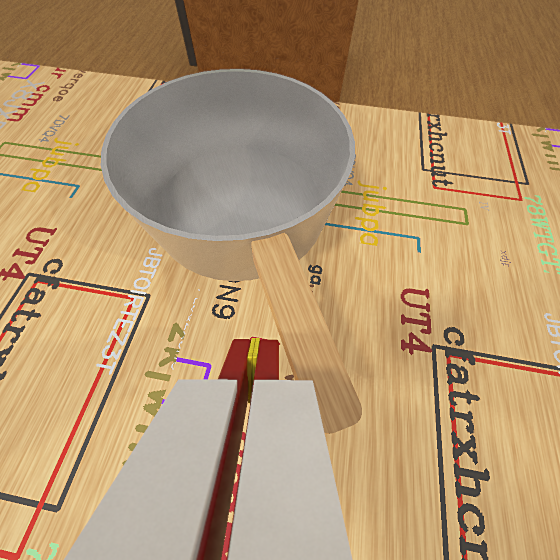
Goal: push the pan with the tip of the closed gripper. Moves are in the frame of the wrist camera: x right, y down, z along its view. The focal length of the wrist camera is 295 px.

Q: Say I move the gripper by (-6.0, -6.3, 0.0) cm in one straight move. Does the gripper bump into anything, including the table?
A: No
